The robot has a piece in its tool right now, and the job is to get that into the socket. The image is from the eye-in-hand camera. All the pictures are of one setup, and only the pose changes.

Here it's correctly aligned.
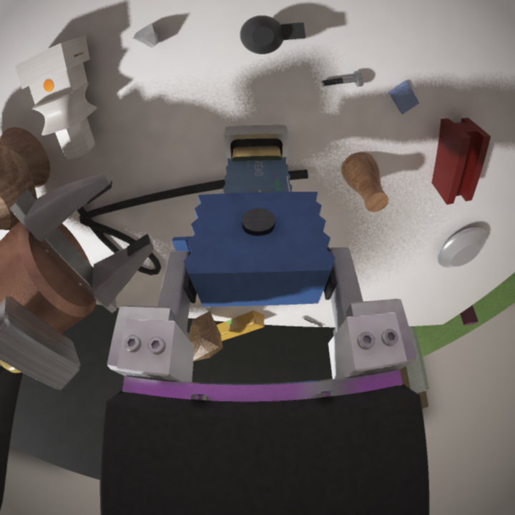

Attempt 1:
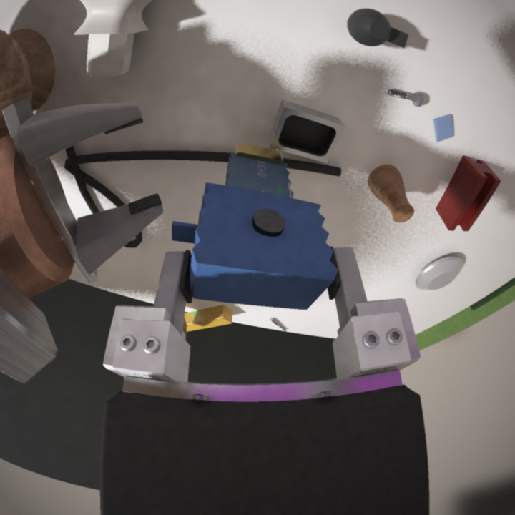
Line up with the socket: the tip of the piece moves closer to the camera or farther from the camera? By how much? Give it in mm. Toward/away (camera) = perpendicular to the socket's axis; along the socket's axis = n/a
Closer, 7 mm
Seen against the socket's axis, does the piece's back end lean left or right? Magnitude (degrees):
0.0 degrees
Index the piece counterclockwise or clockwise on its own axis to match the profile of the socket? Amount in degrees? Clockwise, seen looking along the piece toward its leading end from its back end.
Clockwise, 0.7 degrees
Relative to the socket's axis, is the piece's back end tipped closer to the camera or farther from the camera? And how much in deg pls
0.0 degrees
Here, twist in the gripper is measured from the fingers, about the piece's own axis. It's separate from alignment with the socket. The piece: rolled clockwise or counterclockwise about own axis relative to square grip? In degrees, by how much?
Clockwise, 15.5 degrees
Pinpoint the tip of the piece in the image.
[256, 157]

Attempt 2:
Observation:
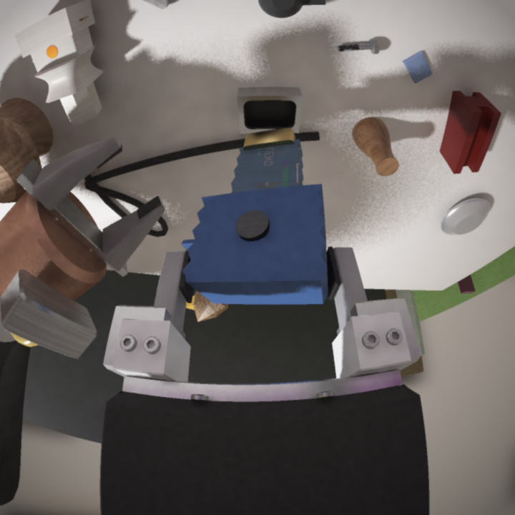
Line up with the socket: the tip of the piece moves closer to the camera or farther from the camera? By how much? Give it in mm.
Closer, 6 mm
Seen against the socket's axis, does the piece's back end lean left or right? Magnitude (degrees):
Left, 6.3 degrees
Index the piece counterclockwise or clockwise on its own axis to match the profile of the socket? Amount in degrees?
Clockwise, 14.1 degrees
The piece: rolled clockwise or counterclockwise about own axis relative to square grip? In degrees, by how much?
Counterclockwise, 14.1 degrees
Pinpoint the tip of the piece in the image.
[272, 141]

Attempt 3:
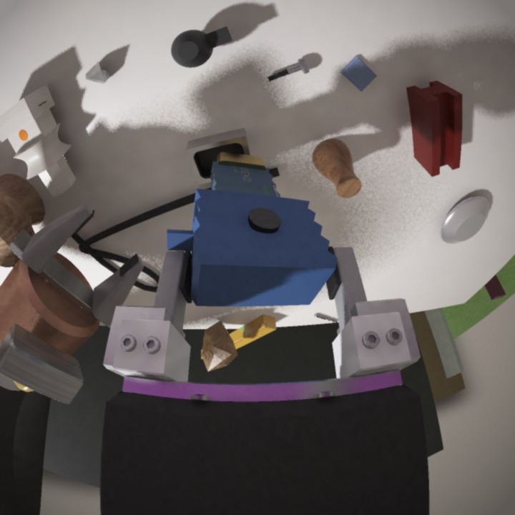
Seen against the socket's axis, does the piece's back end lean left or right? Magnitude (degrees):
Right, 4.8 degrees
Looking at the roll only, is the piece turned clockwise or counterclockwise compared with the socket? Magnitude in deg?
Clockwise, 24.1 degrees
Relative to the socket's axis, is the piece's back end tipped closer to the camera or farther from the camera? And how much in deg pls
Closer, 2.8 degrees
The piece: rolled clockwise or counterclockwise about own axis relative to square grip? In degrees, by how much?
Clockwise, 15.2 degrees
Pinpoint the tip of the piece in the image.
[238, 165]

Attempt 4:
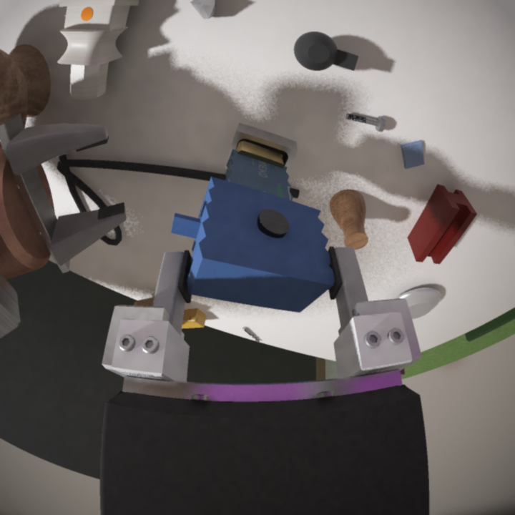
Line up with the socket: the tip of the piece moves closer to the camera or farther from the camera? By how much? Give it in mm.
Farther, 2 mm
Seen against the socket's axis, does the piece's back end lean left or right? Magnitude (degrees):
Right, 6.0 degrees
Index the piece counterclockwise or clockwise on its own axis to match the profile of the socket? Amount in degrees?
Counterclockwise, 4.0 degrees
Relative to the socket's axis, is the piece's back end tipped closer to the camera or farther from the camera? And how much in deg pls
Farther, 1.1 degrees
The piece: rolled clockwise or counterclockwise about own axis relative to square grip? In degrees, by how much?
Clockwise, 23.0 degrees
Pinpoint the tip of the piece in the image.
[256, 157]

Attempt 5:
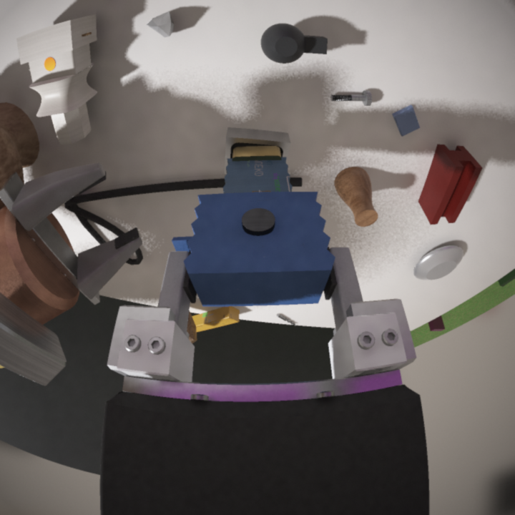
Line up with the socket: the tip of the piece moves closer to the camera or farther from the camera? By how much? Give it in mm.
Farther, 3 mm
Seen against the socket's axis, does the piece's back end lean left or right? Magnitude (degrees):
Right, 0.1 degrees
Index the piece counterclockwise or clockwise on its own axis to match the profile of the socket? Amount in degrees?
Clockwise, 7.8 degrees
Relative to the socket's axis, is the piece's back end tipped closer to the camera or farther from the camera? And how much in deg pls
Closer, 2.3 degrees
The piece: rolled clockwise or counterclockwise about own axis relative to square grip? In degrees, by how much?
0.0 degrees
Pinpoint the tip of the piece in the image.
[256, 157]

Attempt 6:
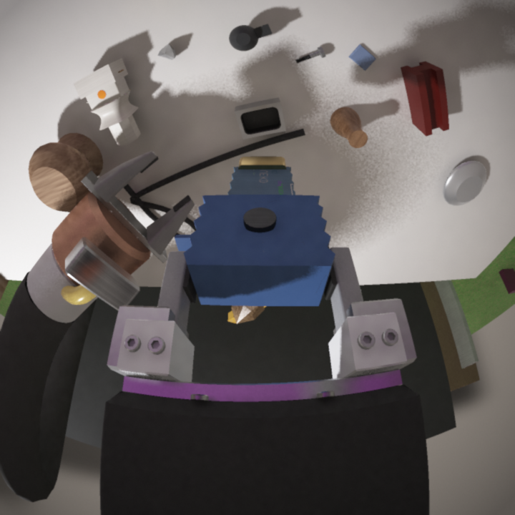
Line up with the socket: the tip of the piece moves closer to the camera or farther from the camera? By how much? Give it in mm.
Closer, 2 mm
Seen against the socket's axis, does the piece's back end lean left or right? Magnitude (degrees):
Left, 2.2 degrees
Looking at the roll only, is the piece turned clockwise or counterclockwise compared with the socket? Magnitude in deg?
Clockwise, 11.8 degrees
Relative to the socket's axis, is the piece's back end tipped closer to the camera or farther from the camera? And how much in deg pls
Closer, 5.9 degrees
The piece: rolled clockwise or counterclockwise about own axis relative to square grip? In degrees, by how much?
Clockwise, 0.1 degrees
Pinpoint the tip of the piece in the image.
[262, 167]

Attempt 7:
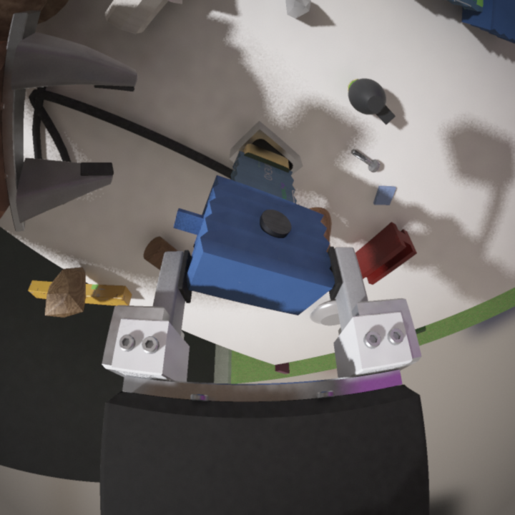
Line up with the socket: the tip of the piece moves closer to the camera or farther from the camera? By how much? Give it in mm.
Farther, 3 mm
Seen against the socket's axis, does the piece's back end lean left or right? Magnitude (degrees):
Left, 2.5 degrees
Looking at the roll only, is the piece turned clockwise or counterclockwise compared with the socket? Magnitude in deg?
Counterclockwise, 19.6 degrees
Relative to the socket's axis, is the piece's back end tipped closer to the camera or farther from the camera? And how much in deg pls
Closer, 2.1 degrees
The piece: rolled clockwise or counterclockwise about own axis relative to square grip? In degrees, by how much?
Clockwise, 24.5 degrees
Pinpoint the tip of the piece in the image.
[263, 161]
